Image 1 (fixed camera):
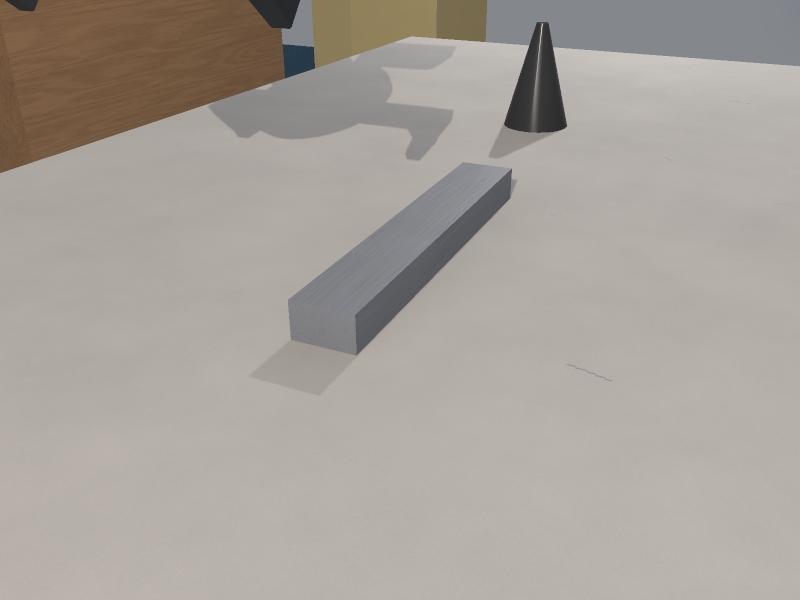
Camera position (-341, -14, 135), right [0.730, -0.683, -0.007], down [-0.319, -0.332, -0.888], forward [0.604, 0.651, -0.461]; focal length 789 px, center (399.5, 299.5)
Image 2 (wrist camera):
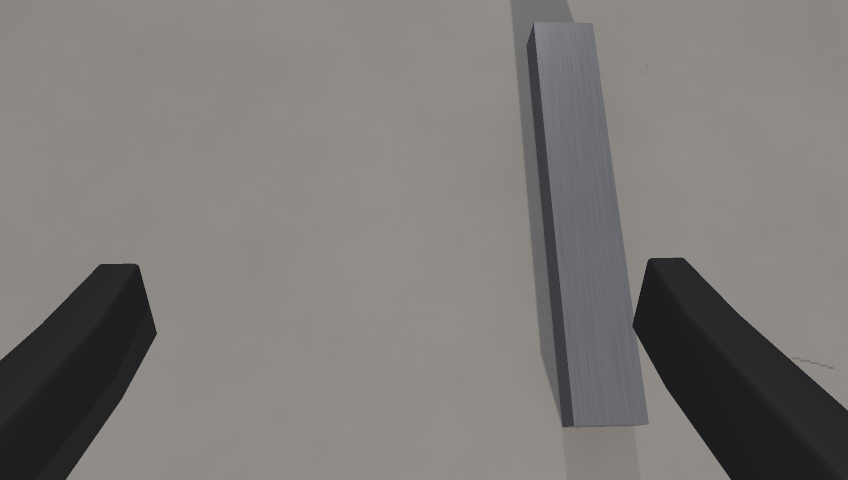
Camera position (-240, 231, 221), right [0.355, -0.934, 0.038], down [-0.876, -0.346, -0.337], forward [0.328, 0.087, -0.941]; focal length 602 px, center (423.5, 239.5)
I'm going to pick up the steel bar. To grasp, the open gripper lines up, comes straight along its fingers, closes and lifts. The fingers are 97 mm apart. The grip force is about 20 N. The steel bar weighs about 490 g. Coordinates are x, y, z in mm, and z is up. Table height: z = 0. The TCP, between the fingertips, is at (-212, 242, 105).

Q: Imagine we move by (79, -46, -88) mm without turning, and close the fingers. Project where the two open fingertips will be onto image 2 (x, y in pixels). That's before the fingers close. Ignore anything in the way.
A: (461, 208) and (719, 206)

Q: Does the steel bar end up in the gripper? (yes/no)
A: yes

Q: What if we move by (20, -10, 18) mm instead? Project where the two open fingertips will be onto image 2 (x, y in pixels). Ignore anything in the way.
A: (216, 193) and (754, 190)
